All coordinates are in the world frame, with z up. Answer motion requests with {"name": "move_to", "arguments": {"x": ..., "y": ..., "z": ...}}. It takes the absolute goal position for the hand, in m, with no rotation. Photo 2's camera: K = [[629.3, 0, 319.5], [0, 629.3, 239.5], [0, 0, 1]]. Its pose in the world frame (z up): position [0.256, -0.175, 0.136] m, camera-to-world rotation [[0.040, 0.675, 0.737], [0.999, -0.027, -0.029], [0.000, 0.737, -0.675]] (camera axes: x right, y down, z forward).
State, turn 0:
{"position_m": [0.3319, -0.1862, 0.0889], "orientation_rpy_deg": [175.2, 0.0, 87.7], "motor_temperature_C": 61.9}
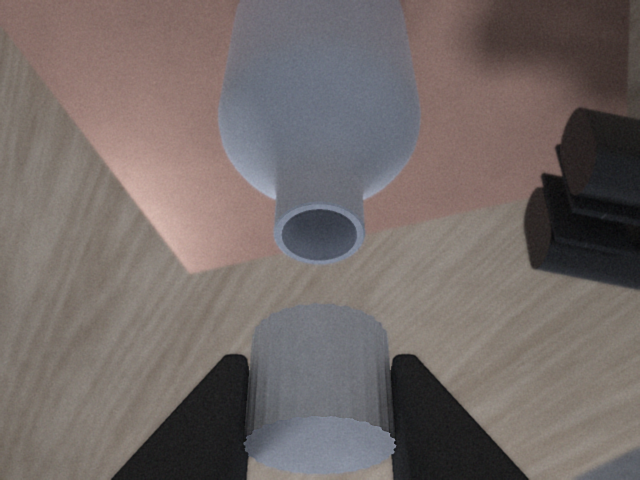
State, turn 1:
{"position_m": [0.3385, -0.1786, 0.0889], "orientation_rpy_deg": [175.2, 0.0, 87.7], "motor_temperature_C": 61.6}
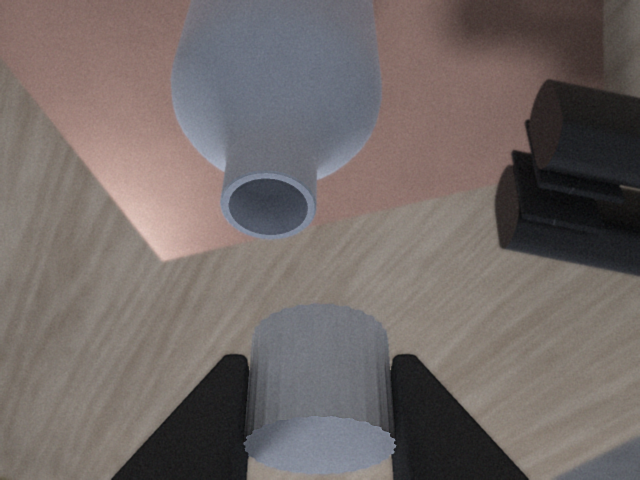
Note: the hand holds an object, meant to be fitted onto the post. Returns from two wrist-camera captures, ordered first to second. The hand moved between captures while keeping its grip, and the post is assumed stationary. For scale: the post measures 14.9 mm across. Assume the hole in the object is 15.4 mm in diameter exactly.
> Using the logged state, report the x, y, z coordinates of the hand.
[0.3385, -0.1786, 0.0889]
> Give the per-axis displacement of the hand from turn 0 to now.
[0.0066, 0.0076, 0.0000]
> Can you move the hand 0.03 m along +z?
{"name": "move_to", "arguments": {"x": 0.3385, "y": -0.1786, "z": 0.1189}}
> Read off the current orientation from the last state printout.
[175.2, 0.0, 87.7]
